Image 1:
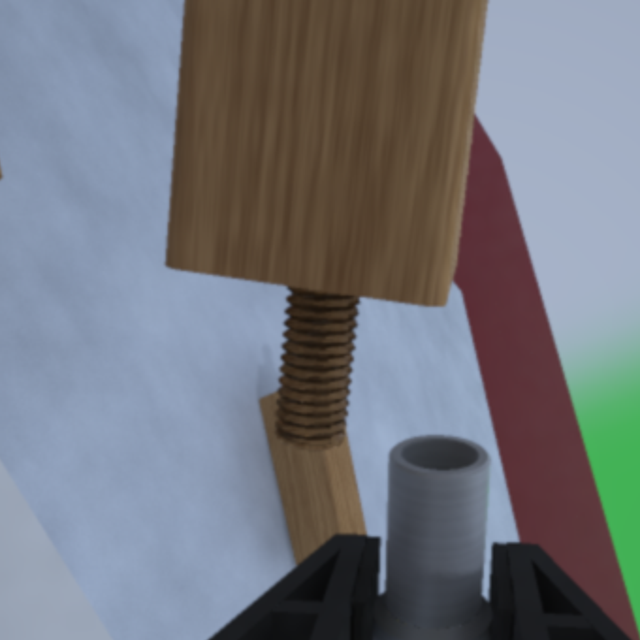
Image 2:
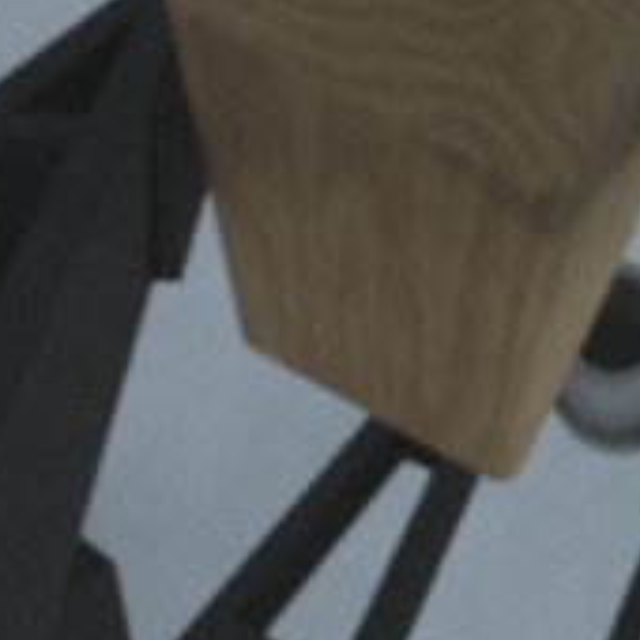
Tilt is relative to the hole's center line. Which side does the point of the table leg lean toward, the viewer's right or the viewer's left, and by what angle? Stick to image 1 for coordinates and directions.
The viewer's left, 6°

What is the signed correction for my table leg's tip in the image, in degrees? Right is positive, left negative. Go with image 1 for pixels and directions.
6°

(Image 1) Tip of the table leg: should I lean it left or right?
Right.

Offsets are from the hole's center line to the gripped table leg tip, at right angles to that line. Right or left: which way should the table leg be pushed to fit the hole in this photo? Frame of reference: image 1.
It should be pushed to the right.

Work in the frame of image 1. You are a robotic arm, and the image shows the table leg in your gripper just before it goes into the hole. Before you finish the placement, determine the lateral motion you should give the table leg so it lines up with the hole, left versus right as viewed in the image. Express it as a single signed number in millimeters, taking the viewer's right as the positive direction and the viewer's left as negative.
+15.0 mm

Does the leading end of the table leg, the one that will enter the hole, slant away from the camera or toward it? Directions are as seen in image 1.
toward

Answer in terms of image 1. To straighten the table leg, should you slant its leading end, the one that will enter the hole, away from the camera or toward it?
away

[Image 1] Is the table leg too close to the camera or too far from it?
Too close

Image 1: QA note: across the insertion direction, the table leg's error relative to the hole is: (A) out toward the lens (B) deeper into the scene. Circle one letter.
A

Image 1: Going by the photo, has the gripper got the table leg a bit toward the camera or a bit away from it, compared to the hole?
A bit toward the camera, 6.6 mm.
